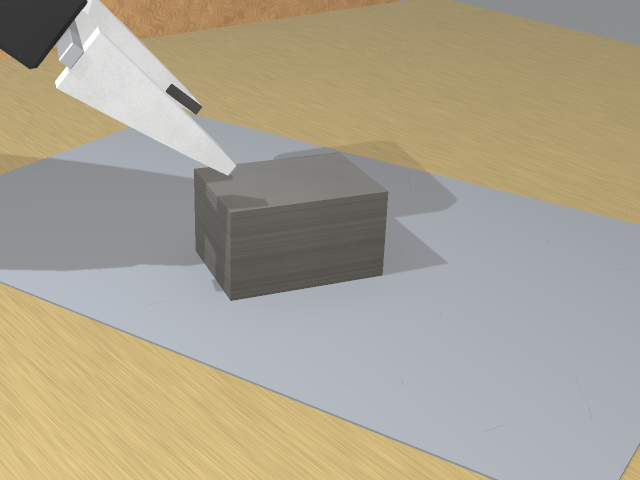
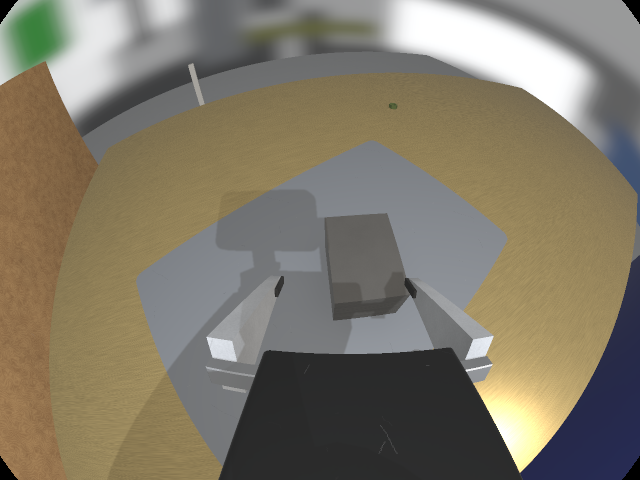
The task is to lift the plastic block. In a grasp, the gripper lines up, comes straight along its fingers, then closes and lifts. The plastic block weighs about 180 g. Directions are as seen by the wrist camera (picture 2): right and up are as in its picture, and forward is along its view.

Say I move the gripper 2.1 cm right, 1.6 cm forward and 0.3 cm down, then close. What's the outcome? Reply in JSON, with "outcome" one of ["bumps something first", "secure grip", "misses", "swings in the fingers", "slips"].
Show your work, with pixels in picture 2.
Open fingertips: (316, 280) and (423, 280)
Their height above the table: 4.8 cm
Way in: clear.
Between the pads: nothing. They close 0.2 cm to the side of it.
Answer: {"outcome": "misses"}
